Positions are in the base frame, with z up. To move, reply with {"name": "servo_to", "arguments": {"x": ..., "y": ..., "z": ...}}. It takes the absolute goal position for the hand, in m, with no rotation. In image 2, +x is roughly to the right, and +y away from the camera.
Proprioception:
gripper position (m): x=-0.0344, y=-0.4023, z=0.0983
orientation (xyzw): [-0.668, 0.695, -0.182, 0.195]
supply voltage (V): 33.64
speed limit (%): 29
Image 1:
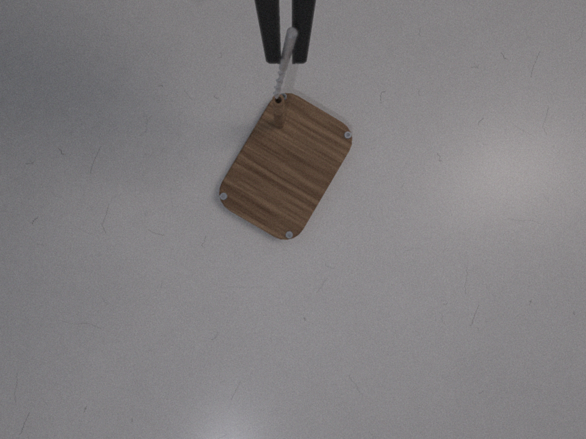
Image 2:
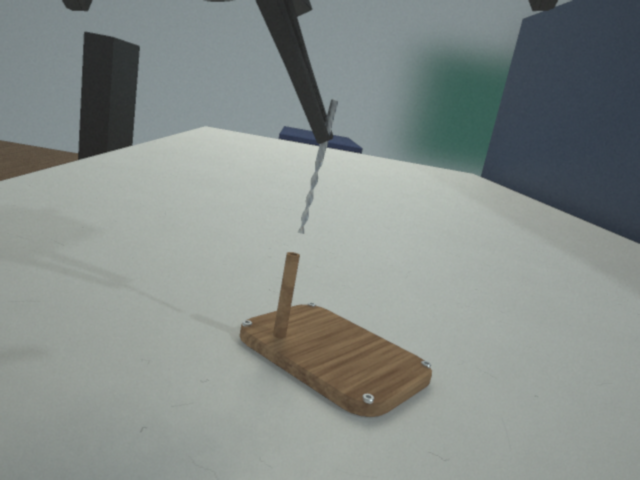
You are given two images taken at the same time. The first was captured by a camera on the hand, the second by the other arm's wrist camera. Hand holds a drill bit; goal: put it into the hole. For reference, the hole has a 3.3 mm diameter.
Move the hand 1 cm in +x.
{"name": "servo_to", "arguments": {"x": -0.0244, "y": -0.4023, "z": 0.0983}}
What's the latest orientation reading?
[-0.668, 0.695, -0.182, 0.195]
